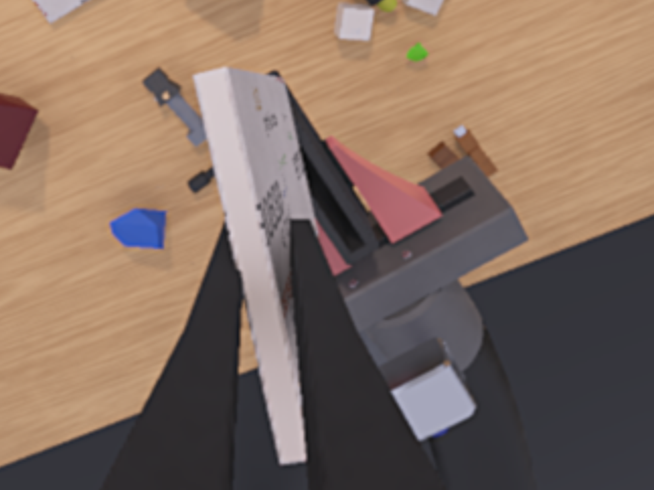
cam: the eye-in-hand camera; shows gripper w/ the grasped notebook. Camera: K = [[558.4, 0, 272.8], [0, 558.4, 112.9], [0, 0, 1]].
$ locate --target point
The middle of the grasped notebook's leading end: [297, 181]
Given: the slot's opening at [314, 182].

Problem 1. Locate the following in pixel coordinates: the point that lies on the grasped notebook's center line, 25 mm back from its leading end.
[291, 192]
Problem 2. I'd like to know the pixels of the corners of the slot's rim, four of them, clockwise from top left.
[257, 114], [273, 104], [366, 245], [351, 254]
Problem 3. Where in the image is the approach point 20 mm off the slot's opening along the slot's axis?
[318, 200]
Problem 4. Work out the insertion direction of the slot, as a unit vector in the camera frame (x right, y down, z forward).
[-0.02, -0.28, 0.96]
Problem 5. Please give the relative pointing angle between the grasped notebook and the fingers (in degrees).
16
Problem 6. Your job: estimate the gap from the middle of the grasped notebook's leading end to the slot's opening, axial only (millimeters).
34.5
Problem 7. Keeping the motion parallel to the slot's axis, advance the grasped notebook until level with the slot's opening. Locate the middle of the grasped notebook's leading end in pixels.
[292, 152]
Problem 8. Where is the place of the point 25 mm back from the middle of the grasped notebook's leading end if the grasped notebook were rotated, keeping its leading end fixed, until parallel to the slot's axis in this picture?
[301, 208]
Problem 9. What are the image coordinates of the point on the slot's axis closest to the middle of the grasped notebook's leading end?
[321, 215]
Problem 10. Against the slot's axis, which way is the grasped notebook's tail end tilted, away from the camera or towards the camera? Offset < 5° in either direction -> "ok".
towards
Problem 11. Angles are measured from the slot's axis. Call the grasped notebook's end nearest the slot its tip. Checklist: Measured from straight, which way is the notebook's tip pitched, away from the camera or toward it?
The tip is pitched 15° away from the camera.
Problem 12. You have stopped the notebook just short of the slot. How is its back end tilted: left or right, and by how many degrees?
Left, 5°
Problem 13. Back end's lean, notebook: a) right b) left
b
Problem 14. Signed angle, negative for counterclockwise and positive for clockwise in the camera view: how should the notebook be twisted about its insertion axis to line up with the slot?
-19°
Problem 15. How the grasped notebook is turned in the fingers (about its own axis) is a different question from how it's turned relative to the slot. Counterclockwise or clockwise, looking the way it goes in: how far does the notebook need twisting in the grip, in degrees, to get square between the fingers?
clockwise, 14 degrees
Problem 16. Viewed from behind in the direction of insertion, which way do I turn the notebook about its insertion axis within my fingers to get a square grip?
Clockwise
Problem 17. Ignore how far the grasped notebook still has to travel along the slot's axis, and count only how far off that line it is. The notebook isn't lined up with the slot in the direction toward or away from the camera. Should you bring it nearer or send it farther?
Farther
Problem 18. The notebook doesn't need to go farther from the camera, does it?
Yes, it does.
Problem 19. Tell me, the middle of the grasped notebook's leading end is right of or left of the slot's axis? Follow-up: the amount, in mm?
7.2 mm left
